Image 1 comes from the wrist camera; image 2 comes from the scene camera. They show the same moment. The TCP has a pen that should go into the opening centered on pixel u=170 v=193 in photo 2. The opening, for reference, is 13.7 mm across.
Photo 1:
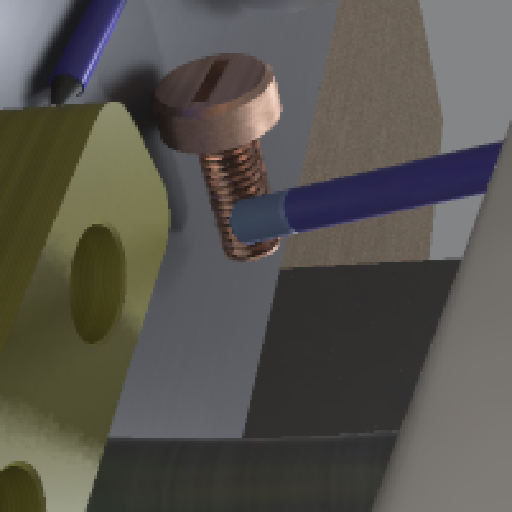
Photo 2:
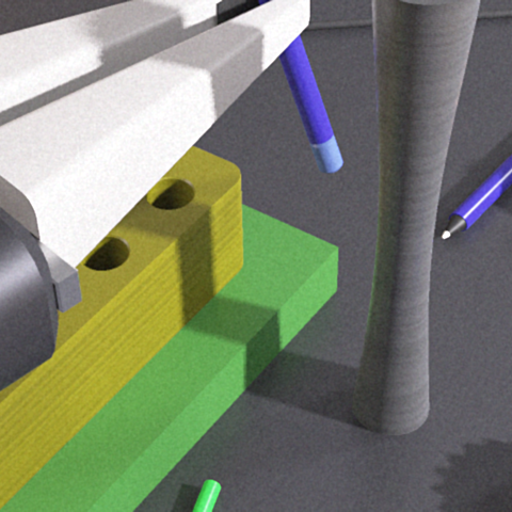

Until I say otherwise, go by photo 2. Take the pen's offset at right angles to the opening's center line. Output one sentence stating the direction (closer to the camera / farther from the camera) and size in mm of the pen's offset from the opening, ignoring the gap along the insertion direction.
The pen is 7.9 mm farther from the camera.

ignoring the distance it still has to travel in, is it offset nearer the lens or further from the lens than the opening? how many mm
further from the lens, 7.9 mm

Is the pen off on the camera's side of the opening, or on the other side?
the other side

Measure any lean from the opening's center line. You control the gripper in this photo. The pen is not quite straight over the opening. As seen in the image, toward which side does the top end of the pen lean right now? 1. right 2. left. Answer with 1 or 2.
2

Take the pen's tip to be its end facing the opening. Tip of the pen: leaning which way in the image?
Right

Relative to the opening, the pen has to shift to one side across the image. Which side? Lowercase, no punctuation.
left

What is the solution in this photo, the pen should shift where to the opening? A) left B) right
A

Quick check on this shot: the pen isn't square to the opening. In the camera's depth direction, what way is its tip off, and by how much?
Toward the camera, 7°

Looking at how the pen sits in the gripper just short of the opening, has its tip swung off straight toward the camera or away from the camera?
Its tip has swung 7° toward the camera.

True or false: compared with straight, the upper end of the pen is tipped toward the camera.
False
